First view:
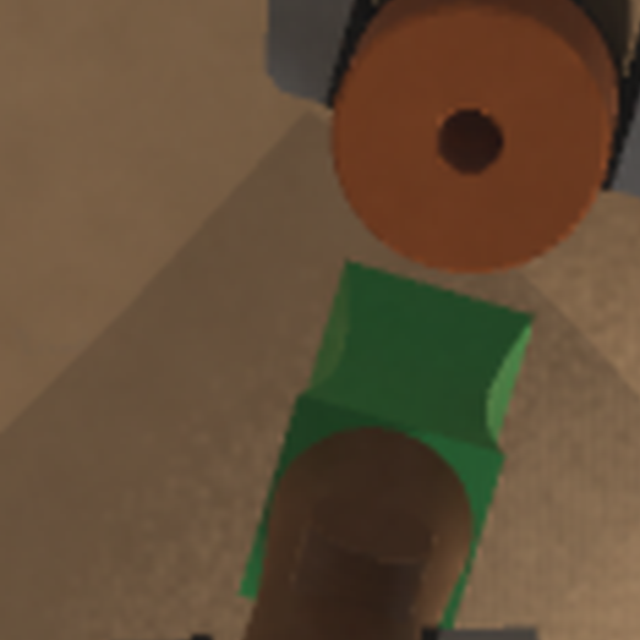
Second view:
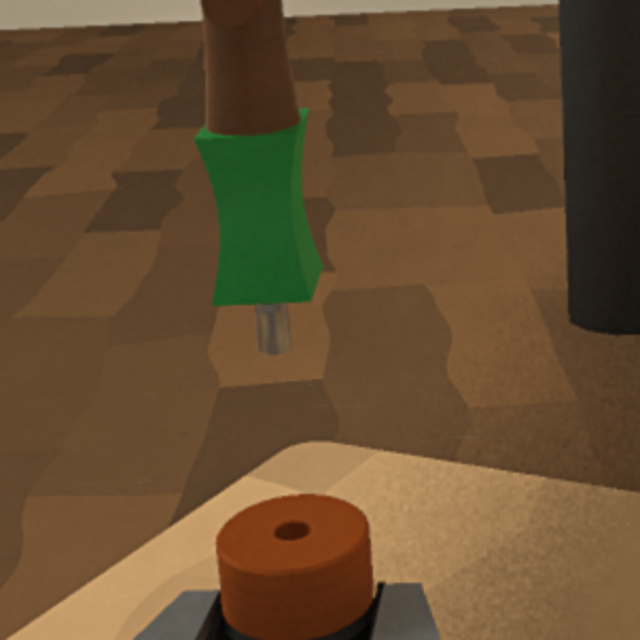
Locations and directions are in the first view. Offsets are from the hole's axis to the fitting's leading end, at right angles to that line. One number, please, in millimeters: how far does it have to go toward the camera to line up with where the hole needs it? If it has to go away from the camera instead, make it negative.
+4.1 mm
